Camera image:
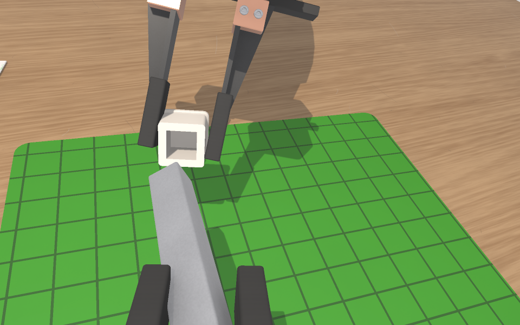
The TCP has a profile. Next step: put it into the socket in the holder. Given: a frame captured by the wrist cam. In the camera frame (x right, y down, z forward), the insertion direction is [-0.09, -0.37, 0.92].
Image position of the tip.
(170, 179)

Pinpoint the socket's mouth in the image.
(181, 145)

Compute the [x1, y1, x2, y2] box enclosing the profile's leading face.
[147, 161, 192, 197]

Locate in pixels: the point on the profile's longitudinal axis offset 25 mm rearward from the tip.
(178, 215)

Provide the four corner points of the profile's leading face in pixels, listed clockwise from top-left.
(147, 176), (176, 161), (192, 182), (164, 197)

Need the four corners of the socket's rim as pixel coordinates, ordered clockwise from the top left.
(166, 130), (197, 132), (196, 160), (166, 158)

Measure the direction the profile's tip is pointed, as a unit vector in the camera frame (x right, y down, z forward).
[-0.30, -0.55, 0.78]

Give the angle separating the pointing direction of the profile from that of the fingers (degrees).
18

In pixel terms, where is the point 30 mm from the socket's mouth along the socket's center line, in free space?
(175, 165)

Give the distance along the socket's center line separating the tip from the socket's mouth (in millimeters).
41.7

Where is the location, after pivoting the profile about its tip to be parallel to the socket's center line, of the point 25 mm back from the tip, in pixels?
(163, 205)

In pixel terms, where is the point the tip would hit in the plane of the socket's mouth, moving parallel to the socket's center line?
(179, 149)

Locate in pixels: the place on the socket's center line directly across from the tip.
(173, 175)

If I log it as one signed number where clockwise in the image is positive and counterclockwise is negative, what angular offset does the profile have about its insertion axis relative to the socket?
-30°

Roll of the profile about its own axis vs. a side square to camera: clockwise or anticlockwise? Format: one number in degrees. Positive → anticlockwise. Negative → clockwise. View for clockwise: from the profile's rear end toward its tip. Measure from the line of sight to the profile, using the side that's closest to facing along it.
20

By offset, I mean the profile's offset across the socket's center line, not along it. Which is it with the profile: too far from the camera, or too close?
Too far from the camera, 2.5 mm.

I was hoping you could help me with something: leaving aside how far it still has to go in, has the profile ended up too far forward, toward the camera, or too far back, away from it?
back

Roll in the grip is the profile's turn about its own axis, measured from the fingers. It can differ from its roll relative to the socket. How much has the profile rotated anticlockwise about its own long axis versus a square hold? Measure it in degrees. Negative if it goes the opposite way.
29

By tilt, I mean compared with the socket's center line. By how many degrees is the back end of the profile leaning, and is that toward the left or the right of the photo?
16°, toward the right.

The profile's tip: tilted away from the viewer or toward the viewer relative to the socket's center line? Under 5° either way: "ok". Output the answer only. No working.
Toward
